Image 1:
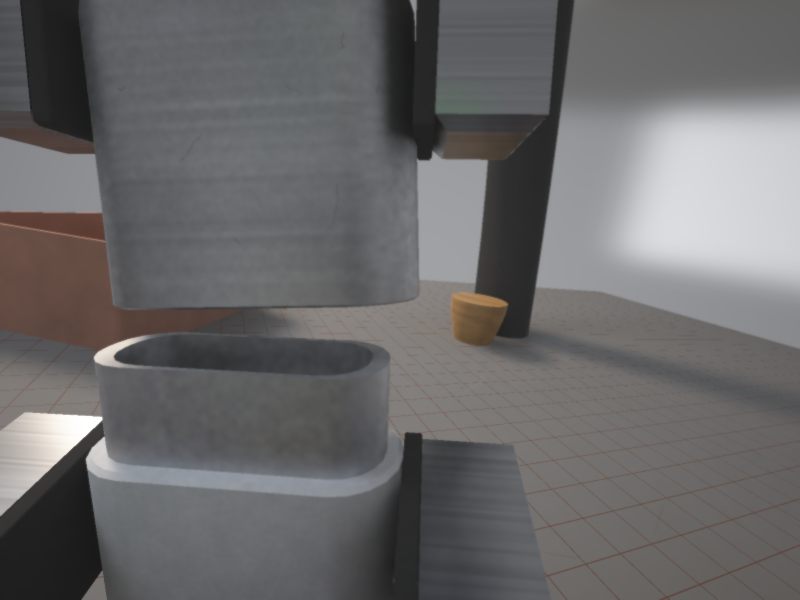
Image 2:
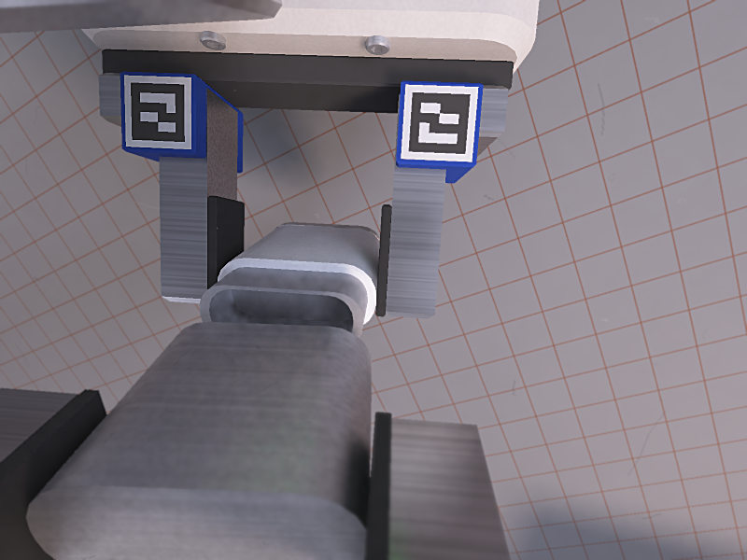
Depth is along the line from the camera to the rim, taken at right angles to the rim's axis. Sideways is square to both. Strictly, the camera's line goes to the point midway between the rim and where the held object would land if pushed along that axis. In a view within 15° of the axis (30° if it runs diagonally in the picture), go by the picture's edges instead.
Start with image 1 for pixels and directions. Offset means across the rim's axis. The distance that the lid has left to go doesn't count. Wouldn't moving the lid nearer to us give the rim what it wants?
Yes
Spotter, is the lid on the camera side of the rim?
No
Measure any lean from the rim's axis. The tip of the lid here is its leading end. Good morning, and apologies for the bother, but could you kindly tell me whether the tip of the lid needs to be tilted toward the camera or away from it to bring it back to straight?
Away
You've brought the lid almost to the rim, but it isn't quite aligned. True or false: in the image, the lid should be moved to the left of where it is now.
True
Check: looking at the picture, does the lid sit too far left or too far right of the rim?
Too far right
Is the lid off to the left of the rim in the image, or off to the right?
It's off to the right.
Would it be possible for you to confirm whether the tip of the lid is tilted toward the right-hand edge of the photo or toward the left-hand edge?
It is tilted toward the right-hand edge.
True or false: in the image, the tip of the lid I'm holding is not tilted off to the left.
True
